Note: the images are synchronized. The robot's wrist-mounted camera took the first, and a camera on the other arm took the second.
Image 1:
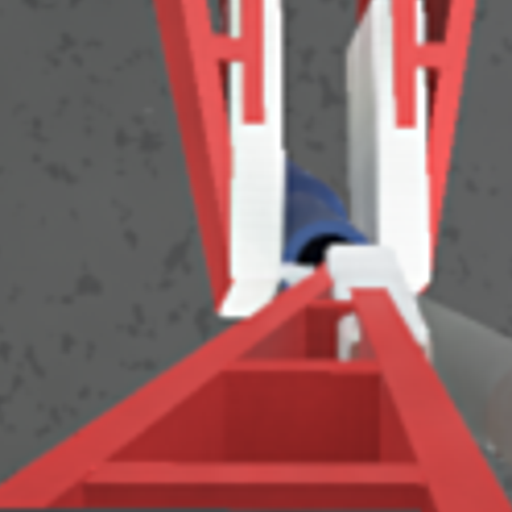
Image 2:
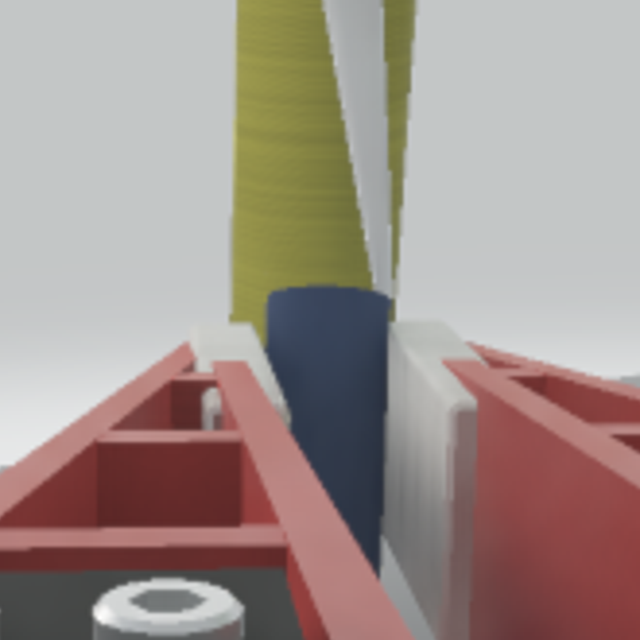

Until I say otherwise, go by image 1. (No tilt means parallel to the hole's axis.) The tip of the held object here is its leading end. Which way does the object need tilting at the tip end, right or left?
Right

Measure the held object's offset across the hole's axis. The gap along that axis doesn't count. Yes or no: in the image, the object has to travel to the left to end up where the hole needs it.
No

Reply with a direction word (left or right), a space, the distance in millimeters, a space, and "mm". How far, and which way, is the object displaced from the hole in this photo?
left 5.3 mm
